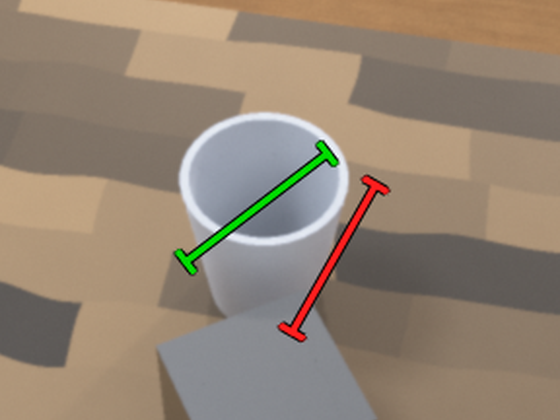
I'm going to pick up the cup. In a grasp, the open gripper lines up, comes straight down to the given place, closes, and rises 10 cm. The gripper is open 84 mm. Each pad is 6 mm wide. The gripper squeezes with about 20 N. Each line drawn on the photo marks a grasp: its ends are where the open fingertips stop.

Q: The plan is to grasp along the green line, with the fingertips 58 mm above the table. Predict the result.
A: It's held firmly, and lifts cleanly.
